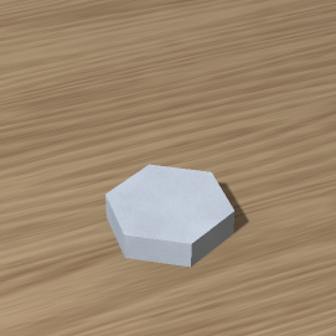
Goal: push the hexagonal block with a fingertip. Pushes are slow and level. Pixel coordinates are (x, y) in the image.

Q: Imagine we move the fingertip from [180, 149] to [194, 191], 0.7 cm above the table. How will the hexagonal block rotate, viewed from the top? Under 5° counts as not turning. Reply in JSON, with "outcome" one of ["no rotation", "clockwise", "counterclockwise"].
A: {"outcome": "clockwise"}
